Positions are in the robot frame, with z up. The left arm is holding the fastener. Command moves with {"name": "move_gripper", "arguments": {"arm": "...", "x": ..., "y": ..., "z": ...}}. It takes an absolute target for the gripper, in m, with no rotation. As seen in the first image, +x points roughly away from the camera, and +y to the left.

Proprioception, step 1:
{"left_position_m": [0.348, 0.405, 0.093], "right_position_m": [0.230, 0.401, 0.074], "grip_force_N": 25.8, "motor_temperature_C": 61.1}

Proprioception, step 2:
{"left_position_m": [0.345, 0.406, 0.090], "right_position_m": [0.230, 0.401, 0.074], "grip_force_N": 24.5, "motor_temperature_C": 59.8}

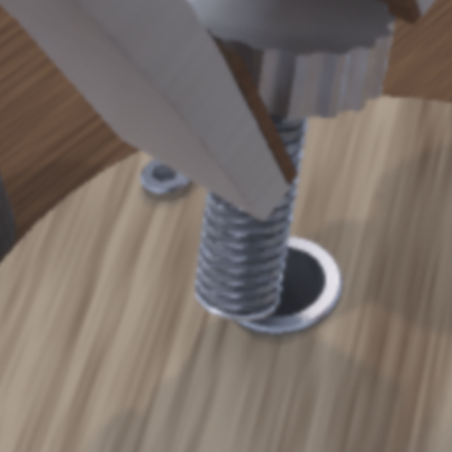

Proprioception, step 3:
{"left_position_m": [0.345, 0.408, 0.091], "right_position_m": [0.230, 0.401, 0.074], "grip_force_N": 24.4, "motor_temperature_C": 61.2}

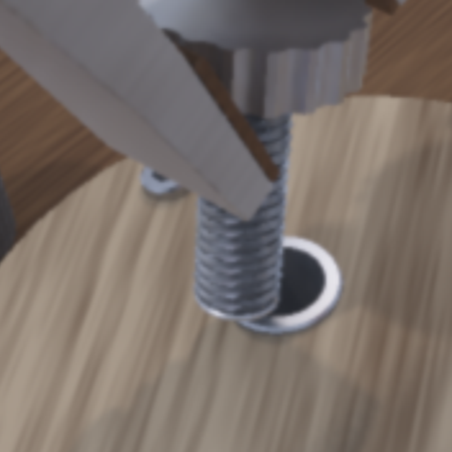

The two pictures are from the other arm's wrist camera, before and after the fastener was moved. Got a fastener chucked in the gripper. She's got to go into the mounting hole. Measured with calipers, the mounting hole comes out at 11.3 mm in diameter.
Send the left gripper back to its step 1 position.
{"name": "move_gripper", "arguments": {"arm": "left", "x": 0.348, "y": 0.405, "z": 0.093}}
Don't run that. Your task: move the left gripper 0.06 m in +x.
{"name": "move_gripper", "arguments": {"arm": "left", "x": 0.405, "y": 0.408, "z": 0.091}}
